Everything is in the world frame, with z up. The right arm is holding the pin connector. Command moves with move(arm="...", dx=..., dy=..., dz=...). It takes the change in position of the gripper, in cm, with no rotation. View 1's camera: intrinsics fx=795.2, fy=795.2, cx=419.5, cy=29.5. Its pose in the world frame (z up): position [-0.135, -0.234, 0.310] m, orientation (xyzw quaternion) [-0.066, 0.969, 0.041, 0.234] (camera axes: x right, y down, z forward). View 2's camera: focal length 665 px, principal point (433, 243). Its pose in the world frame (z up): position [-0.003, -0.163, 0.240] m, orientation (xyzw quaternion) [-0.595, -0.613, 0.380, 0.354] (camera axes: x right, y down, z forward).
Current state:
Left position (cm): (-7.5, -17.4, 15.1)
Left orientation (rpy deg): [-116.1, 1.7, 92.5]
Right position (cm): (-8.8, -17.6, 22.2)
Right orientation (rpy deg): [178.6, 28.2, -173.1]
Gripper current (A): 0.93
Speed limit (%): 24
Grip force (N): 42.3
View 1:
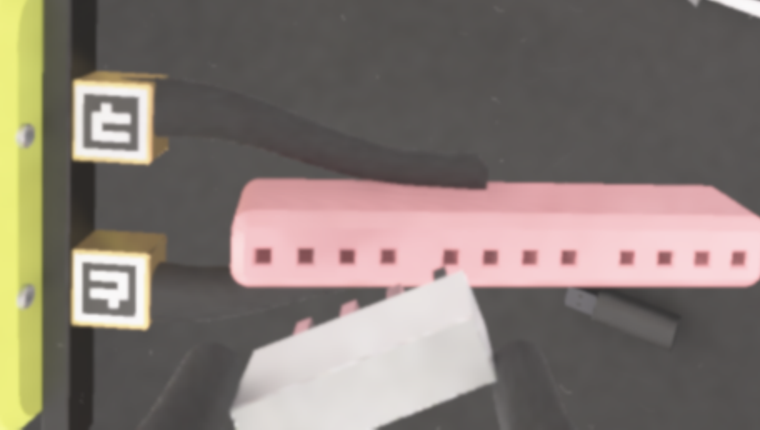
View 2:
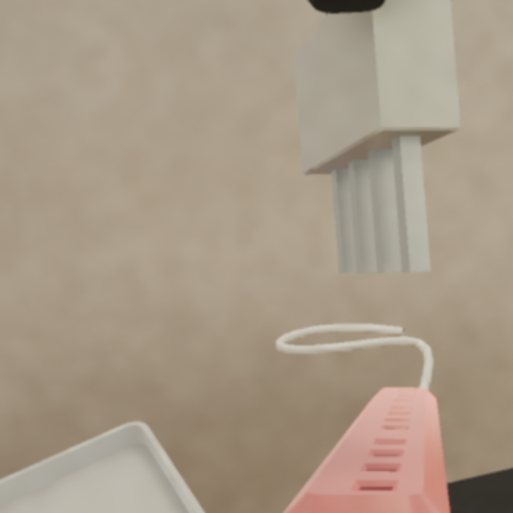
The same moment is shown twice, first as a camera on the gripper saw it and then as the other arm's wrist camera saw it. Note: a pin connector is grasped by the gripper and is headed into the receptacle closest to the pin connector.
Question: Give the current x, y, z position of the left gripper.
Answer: (-7.5, -17.4, 15.1)
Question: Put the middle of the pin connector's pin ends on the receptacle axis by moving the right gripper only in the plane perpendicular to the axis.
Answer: move(arm="right", dx=0.6, dy=0.2, dz=0.4)
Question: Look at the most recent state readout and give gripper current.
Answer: 0.93 A
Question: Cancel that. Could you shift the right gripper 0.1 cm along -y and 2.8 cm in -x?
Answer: move(arm="right", dx=-2.8, dy=-0.1, dz=0.0)
